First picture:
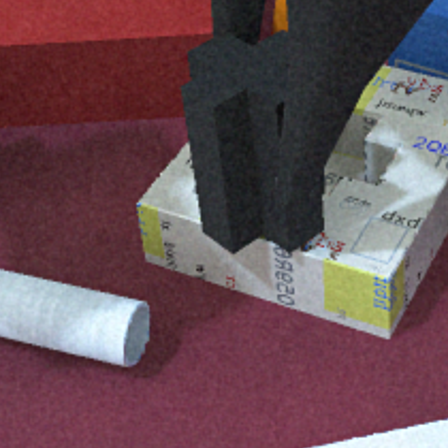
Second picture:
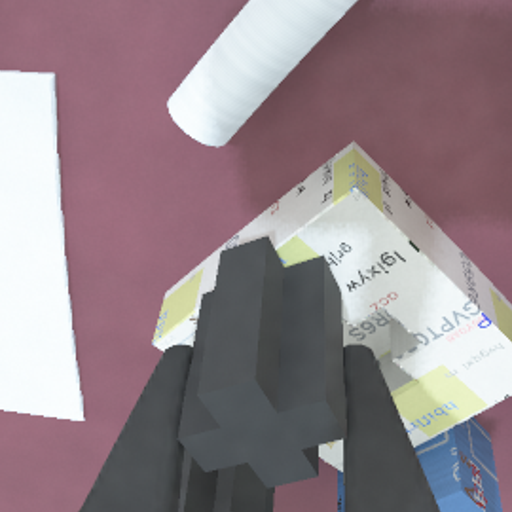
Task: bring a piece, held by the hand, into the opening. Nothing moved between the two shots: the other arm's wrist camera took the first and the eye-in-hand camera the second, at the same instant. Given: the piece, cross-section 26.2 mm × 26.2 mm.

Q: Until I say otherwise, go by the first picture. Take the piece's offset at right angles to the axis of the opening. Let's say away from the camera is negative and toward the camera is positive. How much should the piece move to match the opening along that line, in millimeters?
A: -22 mm

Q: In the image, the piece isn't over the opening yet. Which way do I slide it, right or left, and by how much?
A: Right, 14 mm

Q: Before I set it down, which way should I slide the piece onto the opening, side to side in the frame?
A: Right

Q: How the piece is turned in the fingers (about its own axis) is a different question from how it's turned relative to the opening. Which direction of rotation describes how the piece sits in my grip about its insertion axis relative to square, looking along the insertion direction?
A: Counterclockwise

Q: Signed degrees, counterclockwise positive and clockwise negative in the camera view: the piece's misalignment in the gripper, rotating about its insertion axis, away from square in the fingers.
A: 20°

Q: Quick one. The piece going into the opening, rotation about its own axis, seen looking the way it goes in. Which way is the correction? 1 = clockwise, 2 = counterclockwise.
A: 2
